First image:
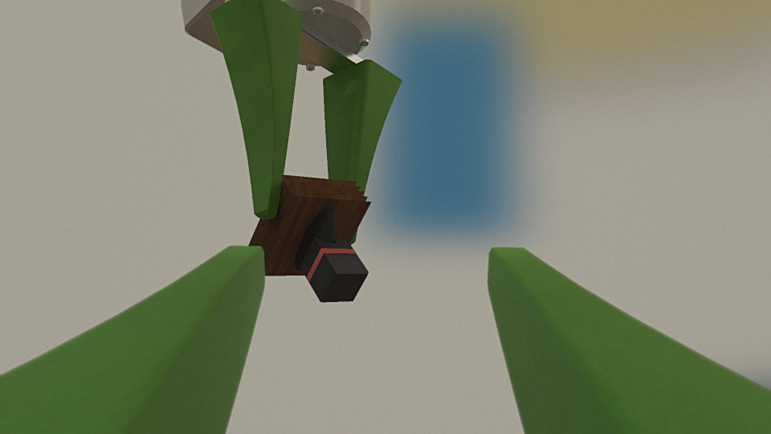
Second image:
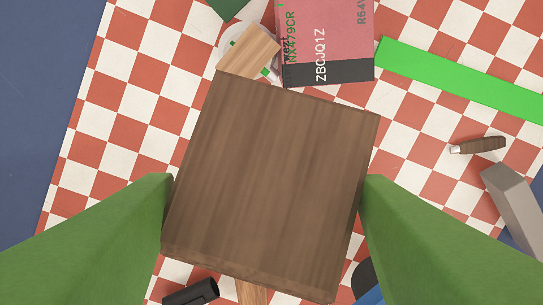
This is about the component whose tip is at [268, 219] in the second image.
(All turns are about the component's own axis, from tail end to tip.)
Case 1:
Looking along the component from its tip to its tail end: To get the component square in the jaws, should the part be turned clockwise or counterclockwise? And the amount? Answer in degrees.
clockwise, 16 degrees

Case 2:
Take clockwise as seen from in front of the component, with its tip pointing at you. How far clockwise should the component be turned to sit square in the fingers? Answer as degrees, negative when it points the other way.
16

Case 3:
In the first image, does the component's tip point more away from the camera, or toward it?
toward
